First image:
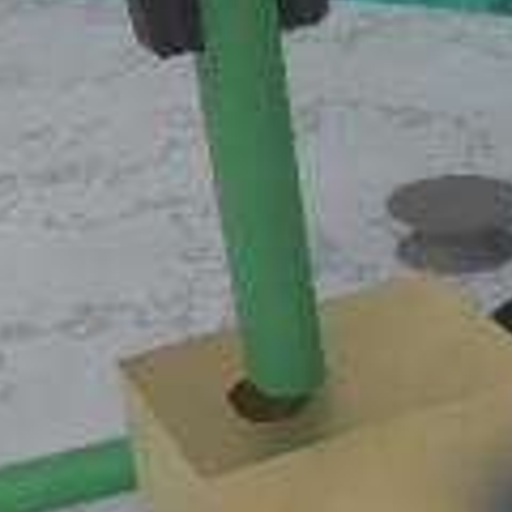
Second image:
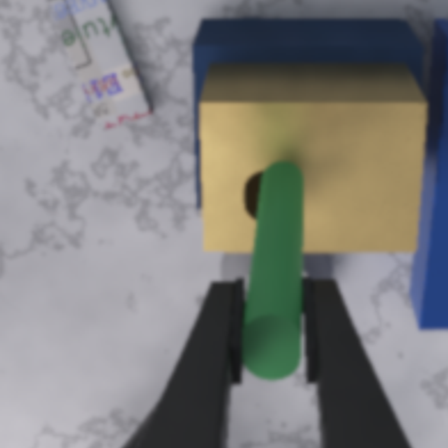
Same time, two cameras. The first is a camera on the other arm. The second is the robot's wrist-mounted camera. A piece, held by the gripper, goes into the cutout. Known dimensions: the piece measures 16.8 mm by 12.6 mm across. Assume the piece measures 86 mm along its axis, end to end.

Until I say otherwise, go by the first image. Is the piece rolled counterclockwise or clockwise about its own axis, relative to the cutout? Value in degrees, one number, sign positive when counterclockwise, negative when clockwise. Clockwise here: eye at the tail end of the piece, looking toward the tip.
+1
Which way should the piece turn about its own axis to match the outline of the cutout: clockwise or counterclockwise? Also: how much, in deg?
1° clockwise
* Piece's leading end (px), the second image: (282, 187)
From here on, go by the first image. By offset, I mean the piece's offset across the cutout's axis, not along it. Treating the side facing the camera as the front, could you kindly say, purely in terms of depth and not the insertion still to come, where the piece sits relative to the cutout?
Behind it
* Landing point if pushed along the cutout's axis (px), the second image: (282, 185)
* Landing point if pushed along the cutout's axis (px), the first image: (286, 380)
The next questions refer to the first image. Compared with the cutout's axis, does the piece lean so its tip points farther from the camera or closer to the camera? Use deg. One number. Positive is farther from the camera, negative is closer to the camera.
+1
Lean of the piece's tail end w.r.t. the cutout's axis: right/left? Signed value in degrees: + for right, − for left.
-2
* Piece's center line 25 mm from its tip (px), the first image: (266, 247)
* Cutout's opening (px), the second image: (265, 196)
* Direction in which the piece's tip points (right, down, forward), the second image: [0.06, -0.35, 0.93]
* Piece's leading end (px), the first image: (286, 373)
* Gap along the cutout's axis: 1.4 mm
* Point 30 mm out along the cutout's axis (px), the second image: (264, 242)
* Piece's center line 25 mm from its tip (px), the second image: (280, 223)
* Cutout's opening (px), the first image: (268, 397)
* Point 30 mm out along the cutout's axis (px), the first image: (249, 241)
